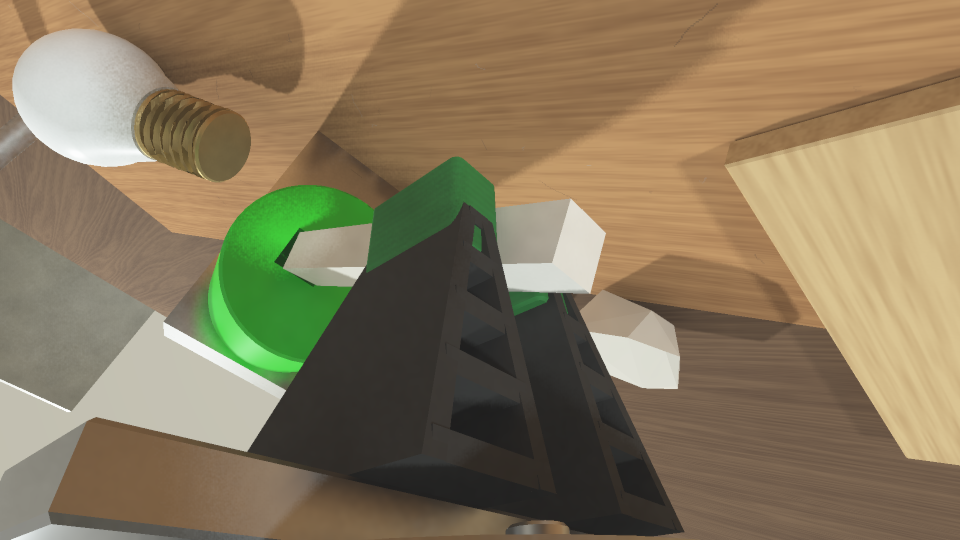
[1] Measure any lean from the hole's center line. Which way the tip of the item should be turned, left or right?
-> It should be turned to the right.
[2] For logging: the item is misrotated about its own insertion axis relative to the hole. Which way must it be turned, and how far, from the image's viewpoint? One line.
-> clockwise 11.0 degrees
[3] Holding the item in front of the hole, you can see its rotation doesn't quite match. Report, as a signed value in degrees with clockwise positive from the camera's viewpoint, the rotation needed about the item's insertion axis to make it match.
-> +11.0 degrees
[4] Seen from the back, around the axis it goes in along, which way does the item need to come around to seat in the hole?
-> Clockwise
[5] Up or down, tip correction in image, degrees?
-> Down 9.8°
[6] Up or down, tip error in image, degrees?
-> Up 9.8°
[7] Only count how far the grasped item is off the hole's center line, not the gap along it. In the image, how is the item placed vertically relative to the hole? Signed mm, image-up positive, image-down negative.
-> -1.6 mm
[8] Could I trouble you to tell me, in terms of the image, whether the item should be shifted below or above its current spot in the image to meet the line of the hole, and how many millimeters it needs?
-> Above, 1.6 mm
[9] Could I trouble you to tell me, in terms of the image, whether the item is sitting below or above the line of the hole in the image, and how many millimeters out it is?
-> Below, 1.6 mm
